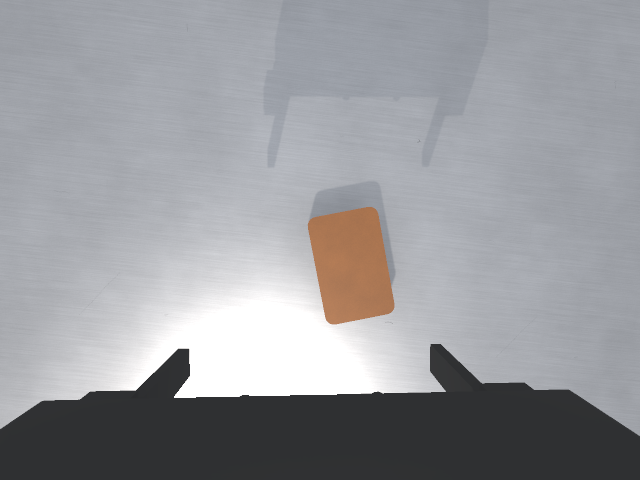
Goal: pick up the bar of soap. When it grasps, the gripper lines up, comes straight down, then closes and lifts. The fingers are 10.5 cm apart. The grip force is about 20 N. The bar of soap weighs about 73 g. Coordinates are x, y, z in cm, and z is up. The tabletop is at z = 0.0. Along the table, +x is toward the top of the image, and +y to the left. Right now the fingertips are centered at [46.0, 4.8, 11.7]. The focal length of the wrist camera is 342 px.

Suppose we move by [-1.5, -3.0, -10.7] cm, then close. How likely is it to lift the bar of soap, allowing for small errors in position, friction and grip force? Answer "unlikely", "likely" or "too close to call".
unlikely

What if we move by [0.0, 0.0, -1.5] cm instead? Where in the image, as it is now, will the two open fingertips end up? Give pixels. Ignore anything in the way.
[201, 348] and [418, 344]

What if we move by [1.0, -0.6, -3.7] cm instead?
[225, 315] and [417, 312]

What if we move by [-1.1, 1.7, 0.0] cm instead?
[152, 385] and [392, 380]

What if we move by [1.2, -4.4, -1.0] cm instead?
[293, 326] and [514, 323]

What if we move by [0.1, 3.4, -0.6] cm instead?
[118, 354] and [350, 349]

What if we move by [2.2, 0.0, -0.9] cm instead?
[196, 305] and [423, 302]

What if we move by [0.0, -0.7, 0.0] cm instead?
[206, 361] and [444, 356]

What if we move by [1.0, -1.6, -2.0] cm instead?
[237, 323] and [447, 320]
